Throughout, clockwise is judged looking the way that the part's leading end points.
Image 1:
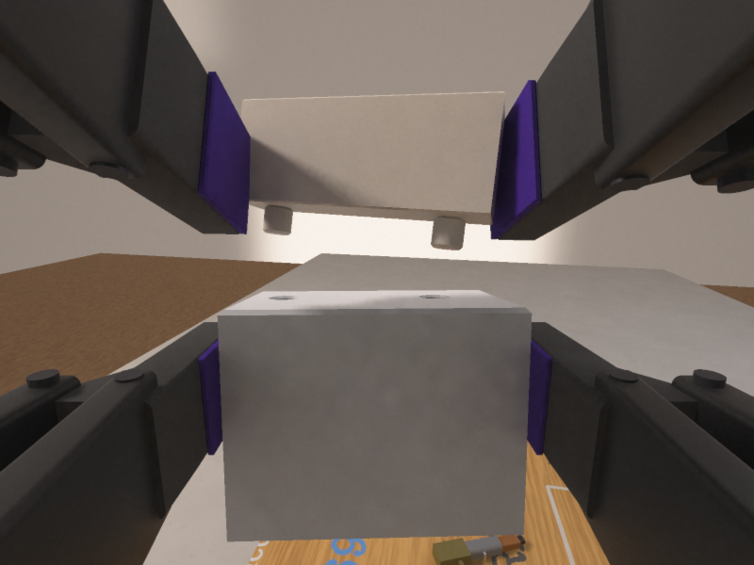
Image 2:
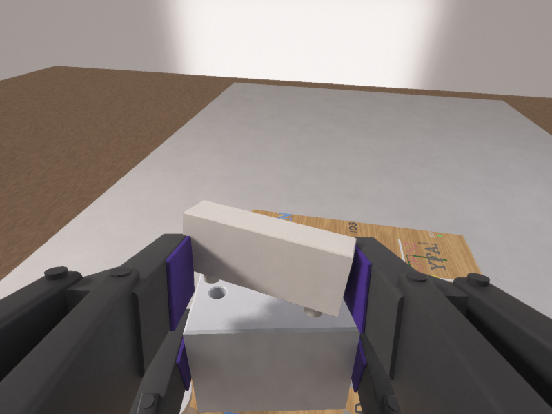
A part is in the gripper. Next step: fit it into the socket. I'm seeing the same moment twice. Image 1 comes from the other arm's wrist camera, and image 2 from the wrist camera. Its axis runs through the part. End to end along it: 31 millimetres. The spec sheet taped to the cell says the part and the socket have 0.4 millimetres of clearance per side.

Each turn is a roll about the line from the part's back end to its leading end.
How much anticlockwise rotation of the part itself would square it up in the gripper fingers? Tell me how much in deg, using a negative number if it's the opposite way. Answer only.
19
